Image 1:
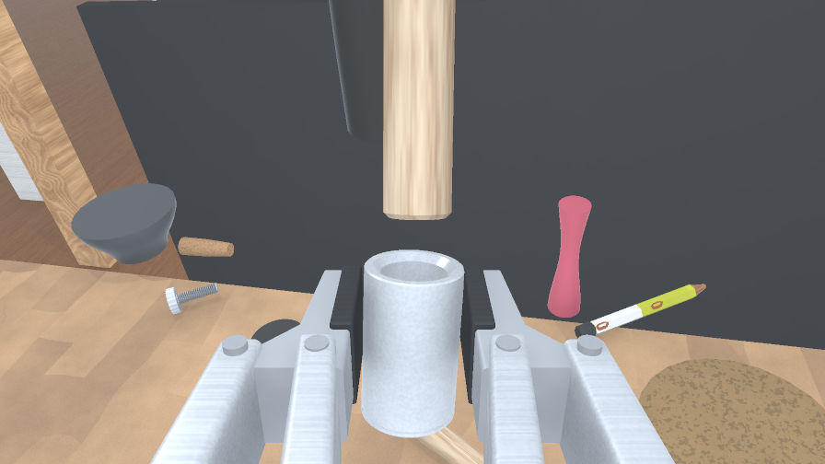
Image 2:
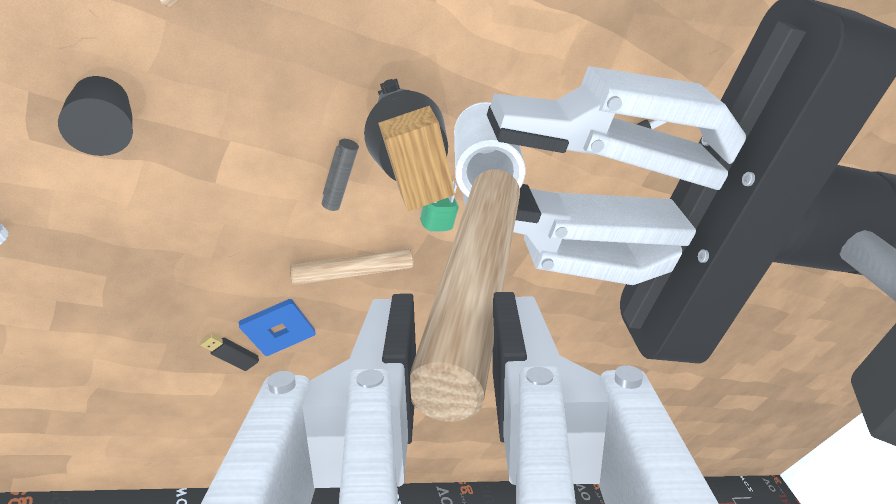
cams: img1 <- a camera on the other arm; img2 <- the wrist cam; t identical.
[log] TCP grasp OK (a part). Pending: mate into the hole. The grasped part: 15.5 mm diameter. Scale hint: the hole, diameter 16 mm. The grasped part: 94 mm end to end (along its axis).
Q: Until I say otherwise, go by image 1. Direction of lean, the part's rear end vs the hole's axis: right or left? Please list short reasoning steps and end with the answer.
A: Tip at [417, 217]
30 mm back along its center line: [418, 81]
If it were straight, that would be at [423, 80]
The difference has a component of 5.2 px left
At about 4.62 px/mm, that's 5.2 / 4.62 = 1.1 mm
Its rear end leans asin(1.1 / 30) = 2° that way, so its tip points right
=> Left

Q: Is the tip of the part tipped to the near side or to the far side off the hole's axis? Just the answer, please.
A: Near side
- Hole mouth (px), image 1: [414, 265]
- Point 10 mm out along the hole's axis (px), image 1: [416, 224]
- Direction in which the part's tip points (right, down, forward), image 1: [-0.01, 0.99, 0.13]
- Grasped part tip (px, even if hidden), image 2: [496, 190]
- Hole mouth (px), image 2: [490, 173]
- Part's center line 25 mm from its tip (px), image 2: [486, 227]
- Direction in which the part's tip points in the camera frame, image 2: [0.17, -0.51, 0.84]
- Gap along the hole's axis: 12.2 mm
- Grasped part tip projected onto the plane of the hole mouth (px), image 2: [493, 174]
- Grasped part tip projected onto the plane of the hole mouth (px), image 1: [414, 267]
